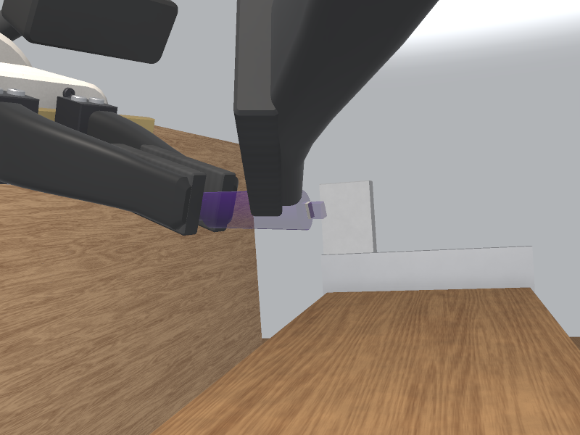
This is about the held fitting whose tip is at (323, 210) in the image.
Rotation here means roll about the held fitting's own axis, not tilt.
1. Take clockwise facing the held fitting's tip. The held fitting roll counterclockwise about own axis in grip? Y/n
yes
